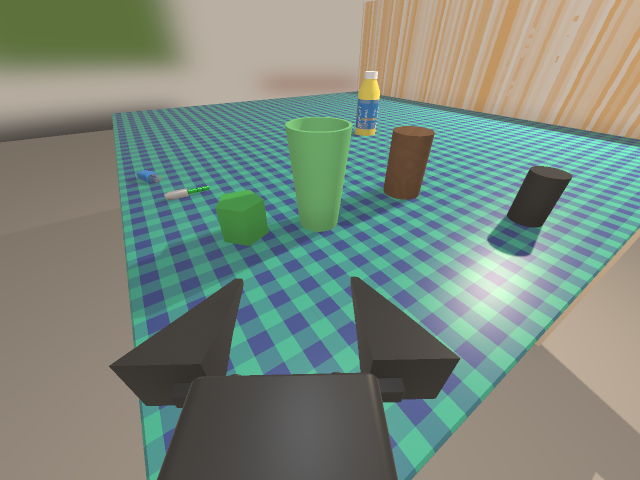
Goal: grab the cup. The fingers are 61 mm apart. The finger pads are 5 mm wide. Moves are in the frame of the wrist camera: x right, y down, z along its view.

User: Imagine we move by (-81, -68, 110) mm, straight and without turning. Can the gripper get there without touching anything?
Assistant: Yes
